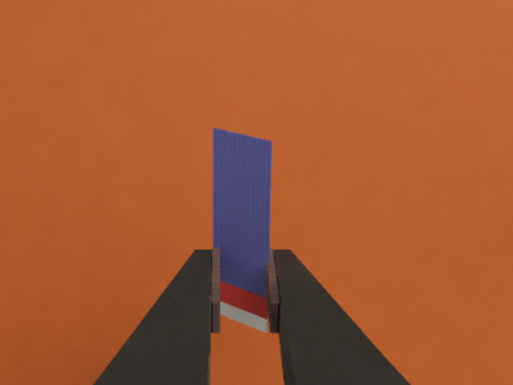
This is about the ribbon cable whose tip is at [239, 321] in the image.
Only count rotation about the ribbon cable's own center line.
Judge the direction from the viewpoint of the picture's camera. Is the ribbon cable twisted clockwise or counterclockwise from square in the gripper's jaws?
clockwise
